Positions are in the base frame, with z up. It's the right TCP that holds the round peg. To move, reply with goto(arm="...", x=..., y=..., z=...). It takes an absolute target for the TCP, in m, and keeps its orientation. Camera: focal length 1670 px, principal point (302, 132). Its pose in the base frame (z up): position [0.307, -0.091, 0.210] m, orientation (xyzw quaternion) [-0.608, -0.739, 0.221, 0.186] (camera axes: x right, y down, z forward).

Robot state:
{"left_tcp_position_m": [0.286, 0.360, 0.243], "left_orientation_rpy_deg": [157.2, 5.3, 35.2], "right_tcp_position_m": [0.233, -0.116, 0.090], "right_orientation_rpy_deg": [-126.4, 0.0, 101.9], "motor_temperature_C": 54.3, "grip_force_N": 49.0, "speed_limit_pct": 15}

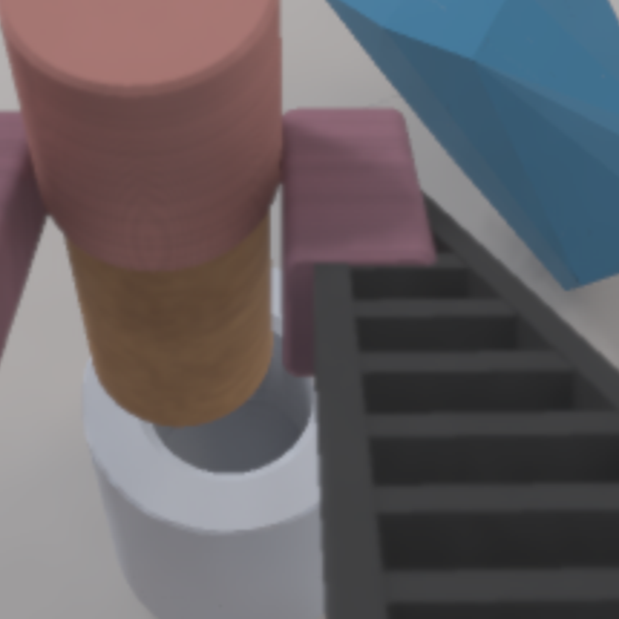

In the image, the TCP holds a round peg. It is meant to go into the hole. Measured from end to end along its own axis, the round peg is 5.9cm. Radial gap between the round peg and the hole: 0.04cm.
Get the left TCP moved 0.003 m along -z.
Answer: goto(arm="left", x=0.286, y=0.360, z=0.240)
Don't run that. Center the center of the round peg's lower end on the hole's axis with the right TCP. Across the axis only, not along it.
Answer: goto(arm="right", x=0.227, y=-0.113, z=0.090)
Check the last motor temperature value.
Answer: 54.3 C
